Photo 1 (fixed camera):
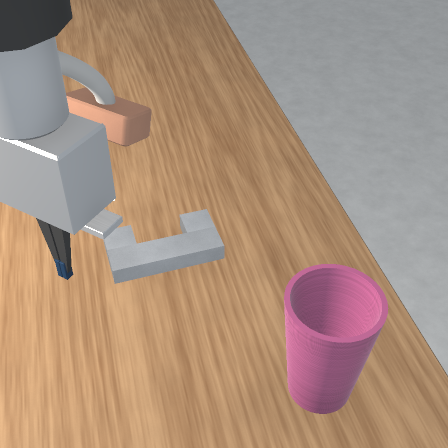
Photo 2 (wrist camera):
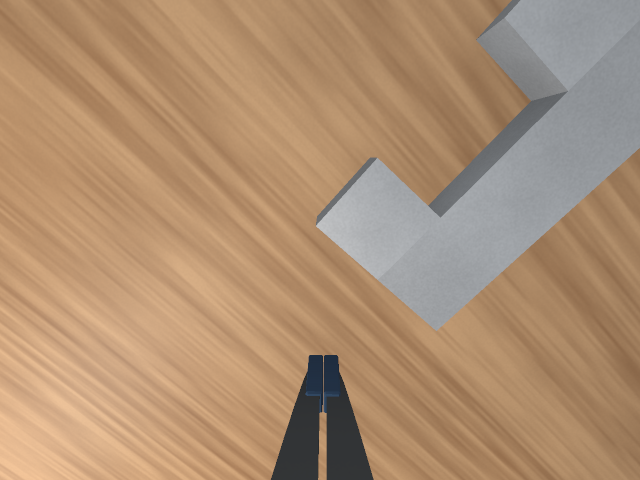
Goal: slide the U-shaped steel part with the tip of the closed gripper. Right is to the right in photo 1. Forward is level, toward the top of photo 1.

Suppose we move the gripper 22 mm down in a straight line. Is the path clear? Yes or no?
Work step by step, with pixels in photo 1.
Path of the gripper's tip: [66, 275] to [70, 293]
Height above the table: 8 mm to -14 mm
After 9 mm, a finger hits the table at [66, 277].
Answer: No
